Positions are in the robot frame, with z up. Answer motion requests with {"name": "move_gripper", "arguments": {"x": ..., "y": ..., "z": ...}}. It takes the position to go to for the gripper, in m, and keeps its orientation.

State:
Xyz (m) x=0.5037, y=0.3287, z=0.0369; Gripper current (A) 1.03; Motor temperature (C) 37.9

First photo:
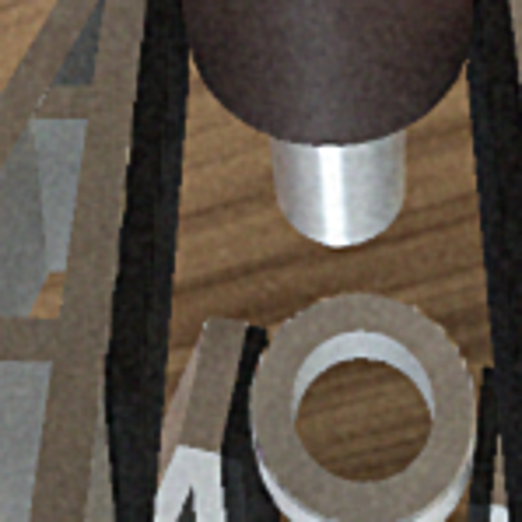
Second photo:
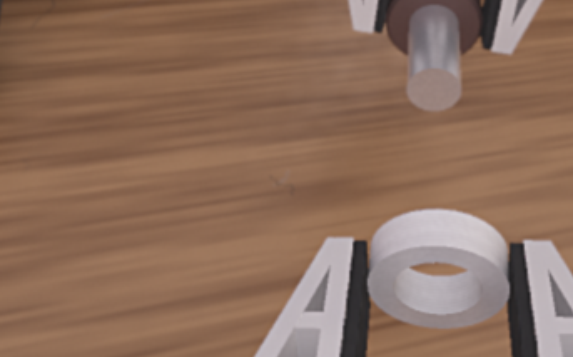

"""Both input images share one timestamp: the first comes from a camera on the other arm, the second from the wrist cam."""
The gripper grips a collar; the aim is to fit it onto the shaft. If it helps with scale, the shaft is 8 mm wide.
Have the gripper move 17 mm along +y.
{"name": "move_gripper", "arguments": {"x": 0.5037, "y": 0.3457, "z": 0.0369}}
